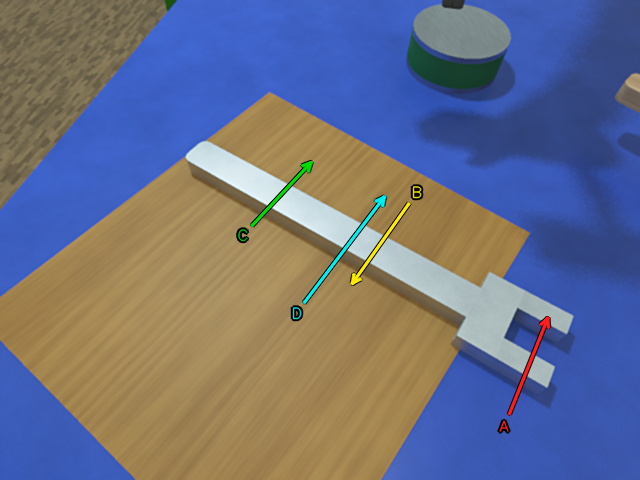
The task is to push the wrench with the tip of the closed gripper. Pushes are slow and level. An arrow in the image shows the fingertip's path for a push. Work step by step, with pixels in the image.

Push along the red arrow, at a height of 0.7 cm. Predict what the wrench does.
Center of mass: (368, 250)
Path: (509, 413) to (547, 318)
Looking along the push, its line passes 11.5 cm right of the center of mass.
Pushing on the right turns it counterclockwise.
Answer: It slides, and turns counterclockwise by about 15° (seen from above).
